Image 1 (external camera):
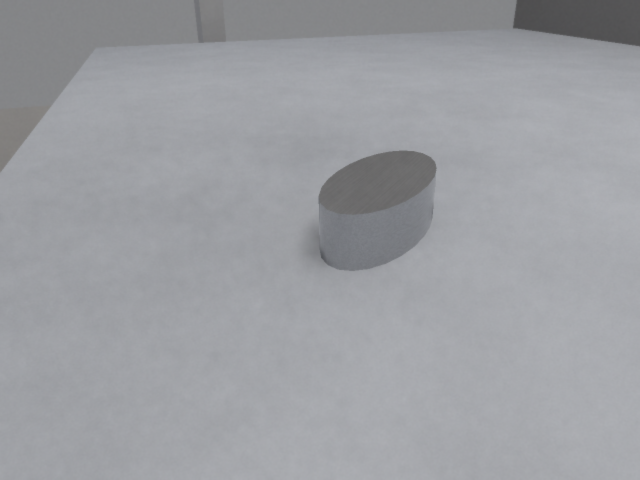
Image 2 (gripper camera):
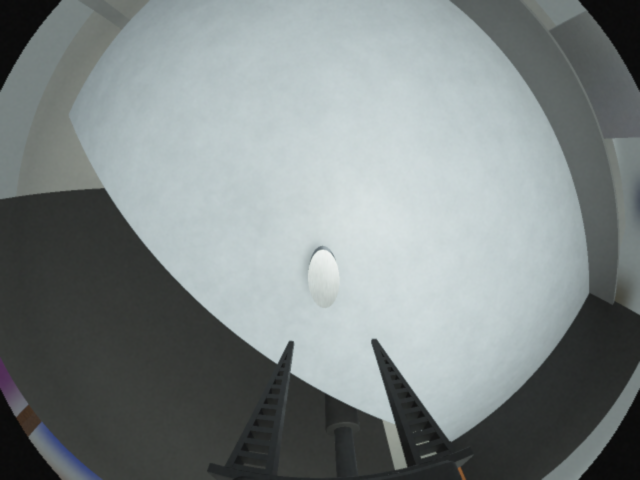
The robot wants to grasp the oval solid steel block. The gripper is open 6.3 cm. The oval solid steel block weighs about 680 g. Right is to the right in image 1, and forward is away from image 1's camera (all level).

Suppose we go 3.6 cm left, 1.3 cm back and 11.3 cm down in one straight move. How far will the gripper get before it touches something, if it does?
All the way
